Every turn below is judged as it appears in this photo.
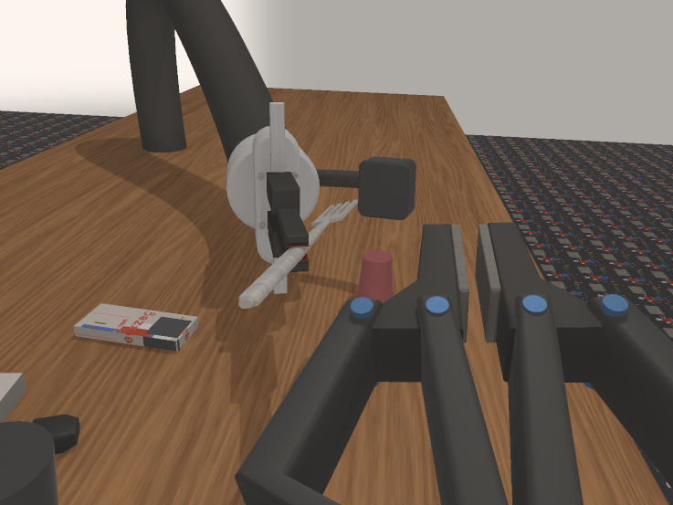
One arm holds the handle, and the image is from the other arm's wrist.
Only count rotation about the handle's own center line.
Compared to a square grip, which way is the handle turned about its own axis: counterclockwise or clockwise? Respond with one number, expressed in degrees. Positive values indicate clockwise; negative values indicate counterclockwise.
-17.3

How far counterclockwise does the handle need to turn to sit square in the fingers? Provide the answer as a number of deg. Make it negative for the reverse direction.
-17.3

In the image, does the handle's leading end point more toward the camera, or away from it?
toward
